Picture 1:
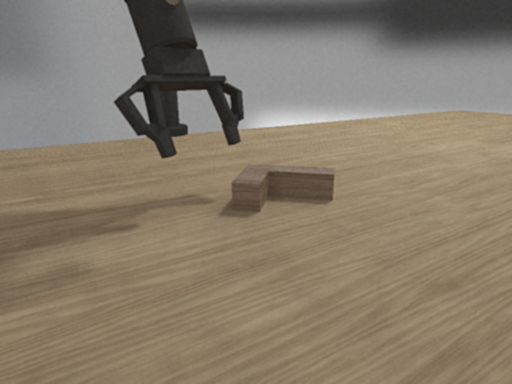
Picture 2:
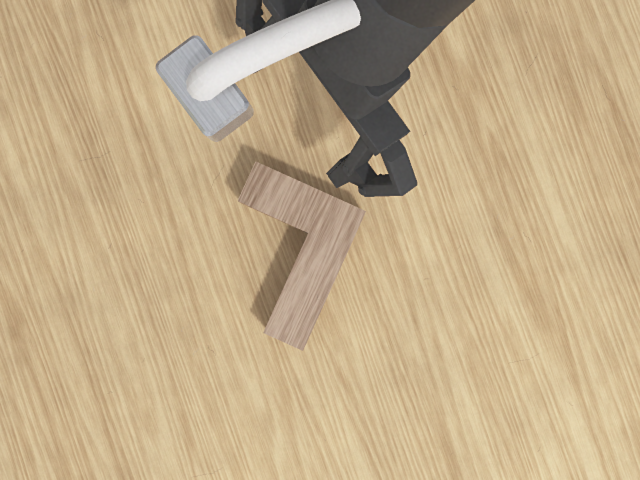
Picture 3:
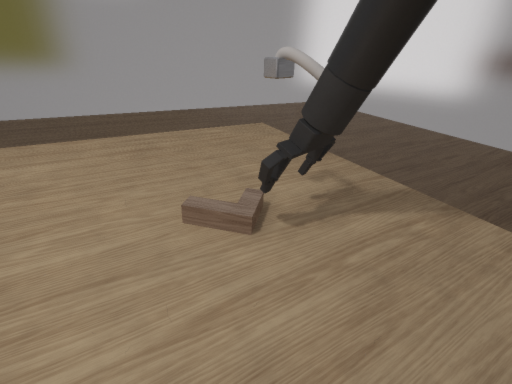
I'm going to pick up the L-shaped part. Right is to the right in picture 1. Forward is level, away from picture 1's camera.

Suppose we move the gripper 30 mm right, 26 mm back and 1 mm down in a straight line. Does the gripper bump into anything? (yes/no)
no
